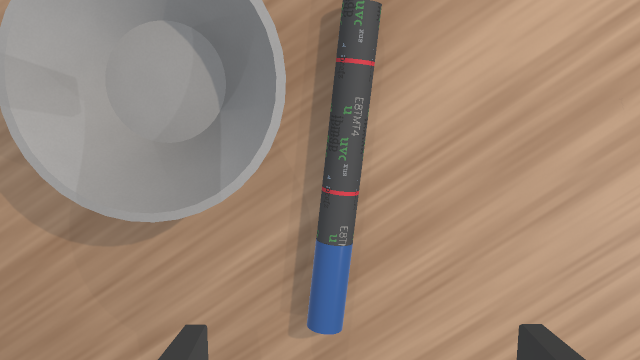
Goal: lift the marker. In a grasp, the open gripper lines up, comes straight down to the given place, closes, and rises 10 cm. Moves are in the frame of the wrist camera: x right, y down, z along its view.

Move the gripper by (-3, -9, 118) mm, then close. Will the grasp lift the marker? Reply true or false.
true

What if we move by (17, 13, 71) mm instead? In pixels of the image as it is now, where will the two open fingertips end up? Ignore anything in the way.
(298, 318) and (488, 317)
